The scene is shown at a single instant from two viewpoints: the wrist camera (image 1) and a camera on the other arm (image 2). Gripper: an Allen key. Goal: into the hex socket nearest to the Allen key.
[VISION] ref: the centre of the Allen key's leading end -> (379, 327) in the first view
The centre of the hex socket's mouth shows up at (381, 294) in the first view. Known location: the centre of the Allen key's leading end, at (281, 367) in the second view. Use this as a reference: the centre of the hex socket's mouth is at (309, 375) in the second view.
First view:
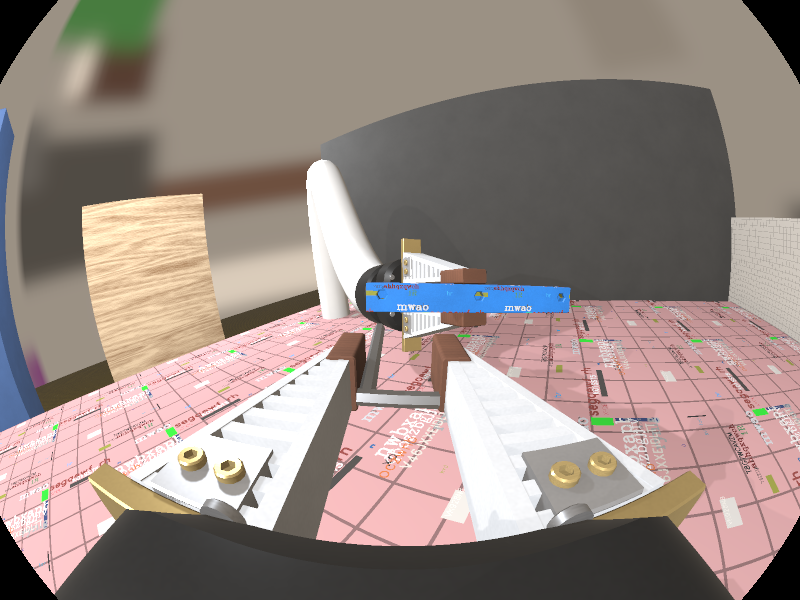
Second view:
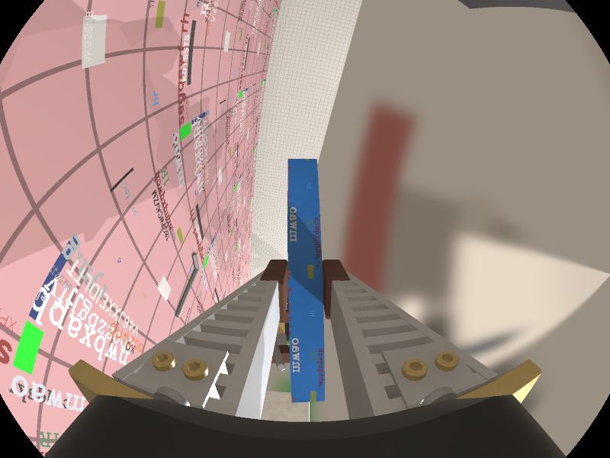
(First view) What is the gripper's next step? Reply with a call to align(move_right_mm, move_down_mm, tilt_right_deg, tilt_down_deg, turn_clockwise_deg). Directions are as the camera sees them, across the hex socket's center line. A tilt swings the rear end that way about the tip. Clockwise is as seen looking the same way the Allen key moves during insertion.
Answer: align(0.3, -17.4, 0, -9, -2)
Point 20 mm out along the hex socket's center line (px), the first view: (379, 297)
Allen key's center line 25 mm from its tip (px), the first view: (376, 345)
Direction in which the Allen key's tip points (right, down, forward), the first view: [0.00, -0.24, 0.97]
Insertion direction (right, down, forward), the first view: [0.00, -0.09, 1.00]
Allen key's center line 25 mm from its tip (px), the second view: (277, 356)
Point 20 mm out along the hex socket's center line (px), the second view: (307, 364)
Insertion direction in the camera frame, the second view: [0.05, -0.27, -0.96]
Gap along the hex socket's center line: 16.0 mm
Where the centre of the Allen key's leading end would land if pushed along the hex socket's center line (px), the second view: (279, 376)
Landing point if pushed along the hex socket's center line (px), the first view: (381, 322)
